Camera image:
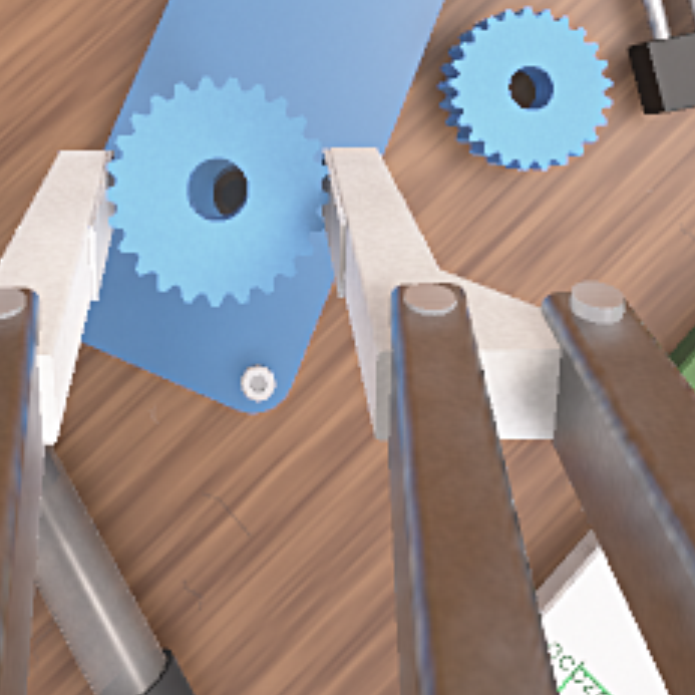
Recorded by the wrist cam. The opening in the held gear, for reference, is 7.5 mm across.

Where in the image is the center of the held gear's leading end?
(218, 186)
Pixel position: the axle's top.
(238, 195)
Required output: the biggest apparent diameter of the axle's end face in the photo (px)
33 px
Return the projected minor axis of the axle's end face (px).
32 px
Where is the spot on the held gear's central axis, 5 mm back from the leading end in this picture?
(217, 188)
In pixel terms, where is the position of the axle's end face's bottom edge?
(238, 211)
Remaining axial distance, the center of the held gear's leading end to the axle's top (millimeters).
Can't tell exactly from nearly end-on: about 0 to 12 mm. A look from the side would help.
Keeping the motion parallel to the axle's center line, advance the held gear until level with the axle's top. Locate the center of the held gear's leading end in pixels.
(218, 184)
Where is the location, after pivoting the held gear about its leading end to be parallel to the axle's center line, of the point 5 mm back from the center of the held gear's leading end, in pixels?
(218, 188)
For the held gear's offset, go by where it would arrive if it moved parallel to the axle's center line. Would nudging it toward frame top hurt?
Yes
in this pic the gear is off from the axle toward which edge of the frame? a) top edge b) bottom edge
a
